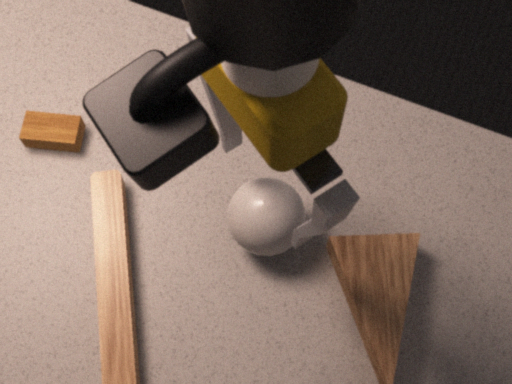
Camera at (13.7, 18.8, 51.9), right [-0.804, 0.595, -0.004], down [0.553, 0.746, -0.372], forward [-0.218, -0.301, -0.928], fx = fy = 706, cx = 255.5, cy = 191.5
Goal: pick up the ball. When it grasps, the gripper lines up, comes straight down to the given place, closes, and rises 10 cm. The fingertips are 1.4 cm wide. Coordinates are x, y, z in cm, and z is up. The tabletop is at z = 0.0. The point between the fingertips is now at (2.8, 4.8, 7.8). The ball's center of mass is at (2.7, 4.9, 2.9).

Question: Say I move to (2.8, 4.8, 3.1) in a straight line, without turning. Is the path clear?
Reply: Yes
